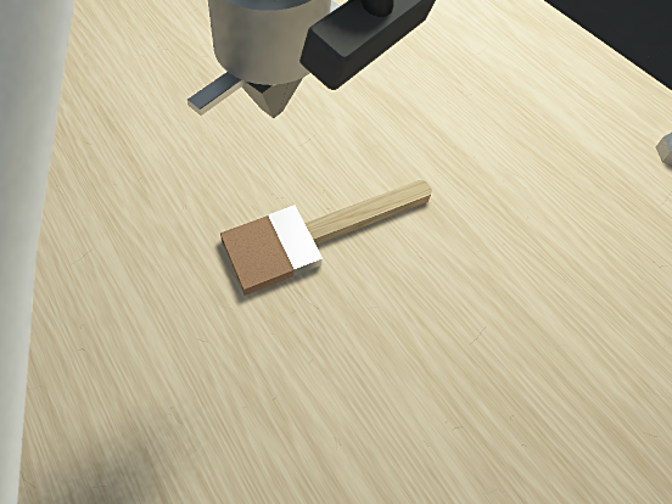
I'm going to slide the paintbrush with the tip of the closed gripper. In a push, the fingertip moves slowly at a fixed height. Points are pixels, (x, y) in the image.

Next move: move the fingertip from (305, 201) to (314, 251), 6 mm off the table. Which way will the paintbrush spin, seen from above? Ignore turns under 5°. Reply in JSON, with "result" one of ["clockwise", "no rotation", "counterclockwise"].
{"result": "clockwise"}
